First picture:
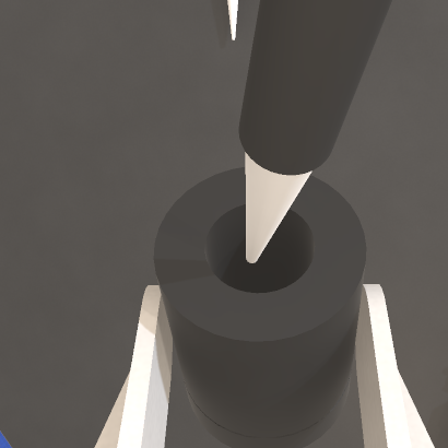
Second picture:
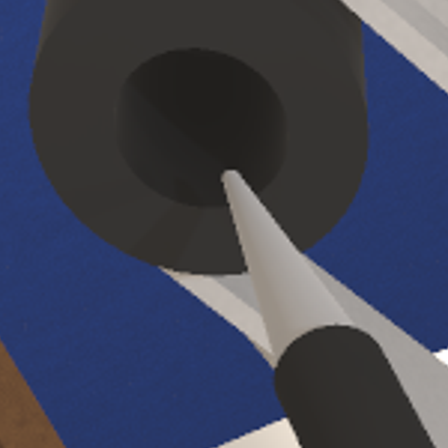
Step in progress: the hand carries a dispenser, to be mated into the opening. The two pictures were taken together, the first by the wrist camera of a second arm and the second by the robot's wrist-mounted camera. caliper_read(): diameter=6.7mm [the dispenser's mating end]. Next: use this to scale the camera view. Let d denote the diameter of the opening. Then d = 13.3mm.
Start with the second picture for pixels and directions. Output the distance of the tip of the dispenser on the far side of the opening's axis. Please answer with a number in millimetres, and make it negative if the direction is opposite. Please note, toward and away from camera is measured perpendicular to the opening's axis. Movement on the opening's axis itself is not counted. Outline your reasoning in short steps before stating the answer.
The second picture: tip at [230, 177], opening at [201, 130]
The first picture: tip at [251, 257], opening at [259, 245]
Let g be the gap along the axis, d the offset away from the second picture's camera, and s the offset to the right in the second picture
s ≈ 2.3 mm
In the second picture it looks 3.2 mm out along the axis: 0.45 g + 0.89 d - 0.01 s = 3.2
In the first picture it looks -1.3 mm out along the axis: 0.57 g - 0.41 d - 0.71 s = -1.3
Solving: g = 2.3 mm, d = 2.4 mm
Final answer: +2.4
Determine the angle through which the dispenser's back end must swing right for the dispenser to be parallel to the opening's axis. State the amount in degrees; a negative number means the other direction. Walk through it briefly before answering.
Tip at [230, 177]
30 mm back along its center line: [339, 391]
If it were straight, that would be at [223, 393]
The difference has a component of 116.1 px right
At about 15.06 px/mm, that's 116.1 / 15.06 = 7.7 mm
Its back end leans asin(7.7 / 30) = 15° that way, so its tip points left
Final answer: -15
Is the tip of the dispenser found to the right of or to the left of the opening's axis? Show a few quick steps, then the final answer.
Tip at [230, 177], opening at [201, 130]
Gap along the axis ≈ 2.3 mm
Pushed straight in, it lands at [231, 163]
Its miss has a component of 30.9 px right
Scale that way ≈ 13.29 px/mm
Offset = 30.9 / 13.29 = 2.3 mm
Final answer: Right
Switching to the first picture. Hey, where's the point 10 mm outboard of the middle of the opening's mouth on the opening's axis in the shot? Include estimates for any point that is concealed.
[256, 193]
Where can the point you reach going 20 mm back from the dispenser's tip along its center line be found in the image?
[274, 176]
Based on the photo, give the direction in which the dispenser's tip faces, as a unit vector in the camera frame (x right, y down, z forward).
[-0.12, 0.46, 0.88]
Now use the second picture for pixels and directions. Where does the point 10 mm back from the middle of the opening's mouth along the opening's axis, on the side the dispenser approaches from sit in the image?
[198, 193]
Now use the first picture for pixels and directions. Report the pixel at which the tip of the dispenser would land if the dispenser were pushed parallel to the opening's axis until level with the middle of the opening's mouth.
[252, 268]
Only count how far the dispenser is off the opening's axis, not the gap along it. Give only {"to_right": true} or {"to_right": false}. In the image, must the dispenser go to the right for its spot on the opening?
{"to_right": true}
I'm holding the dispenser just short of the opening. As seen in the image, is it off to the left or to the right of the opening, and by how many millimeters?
To the left, 1.0 mm
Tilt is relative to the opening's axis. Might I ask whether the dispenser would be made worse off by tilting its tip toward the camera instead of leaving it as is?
No
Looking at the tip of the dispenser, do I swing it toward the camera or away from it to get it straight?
Toward
